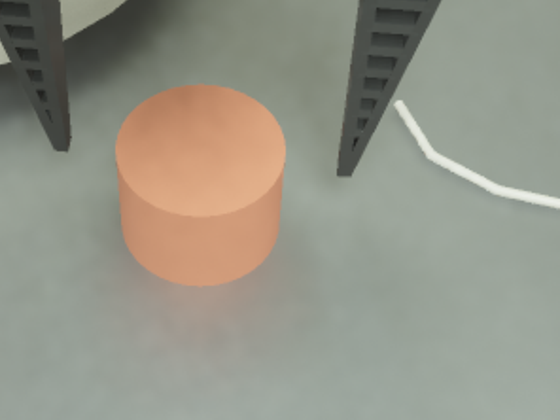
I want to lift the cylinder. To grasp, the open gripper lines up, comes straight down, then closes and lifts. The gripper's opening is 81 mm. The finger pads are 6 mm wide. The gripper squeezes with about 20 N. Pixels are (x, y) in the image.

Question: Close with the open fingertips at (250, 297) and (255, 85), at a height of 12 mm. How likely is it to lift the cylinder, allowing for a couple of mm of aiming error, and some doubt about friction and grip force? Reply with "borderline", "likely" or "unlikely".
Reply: borderline
